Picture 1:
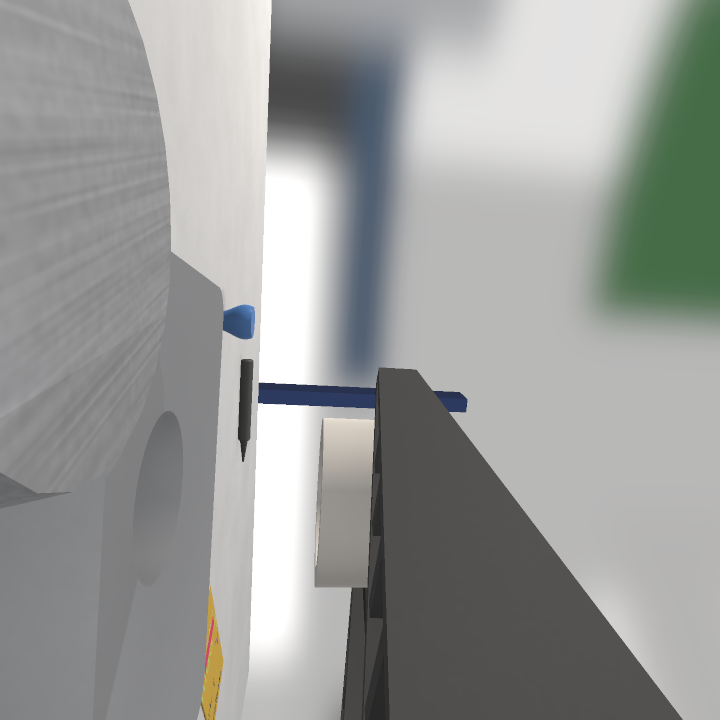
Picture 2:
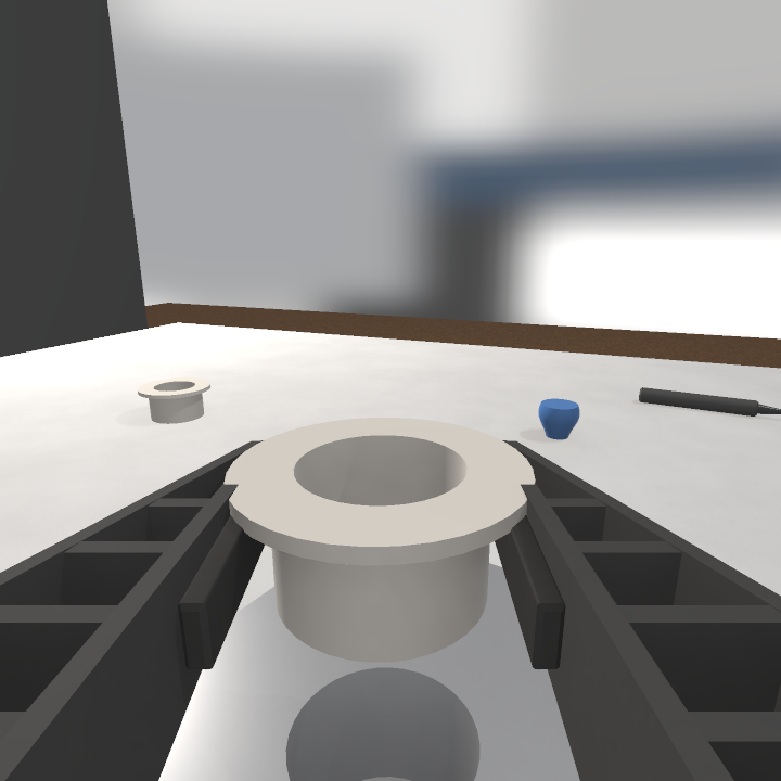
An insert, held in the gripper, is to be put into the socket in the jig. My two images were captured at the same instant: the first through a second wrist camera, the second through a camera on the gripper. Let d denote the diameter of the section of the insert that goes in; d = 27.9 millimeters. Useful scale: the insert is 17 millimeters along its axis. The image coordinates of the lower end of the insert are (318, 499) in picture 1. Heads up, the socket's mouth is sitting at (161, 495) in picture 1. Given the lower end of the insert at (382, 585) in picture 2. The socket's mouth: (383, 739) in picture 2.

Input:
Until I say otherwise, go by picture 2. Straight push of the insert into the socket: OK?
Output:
Yes. It's lined up and straight, so push it straight in.
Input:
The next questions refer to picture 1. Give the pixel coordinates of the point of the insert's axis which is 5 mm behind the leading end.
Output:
(347, 499)
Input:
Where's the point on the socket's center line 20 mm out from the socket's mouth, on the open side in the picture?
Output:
(283, 497)
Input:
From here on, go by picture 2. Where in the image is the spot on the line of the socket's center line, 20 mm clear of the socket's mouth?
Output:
(382, 623)
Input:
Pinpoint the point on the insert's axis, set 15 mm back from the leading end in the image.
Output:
(381, 482)
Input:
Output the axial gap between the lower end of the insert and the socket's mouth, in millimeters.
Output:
26 mm
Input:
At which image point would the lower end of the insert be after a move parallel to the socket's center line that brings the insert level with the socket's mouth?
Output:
(383, 739)
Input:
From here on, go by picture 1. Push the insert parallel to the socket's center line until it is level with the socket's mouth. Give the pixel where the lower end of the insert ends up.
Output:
(161, 495)
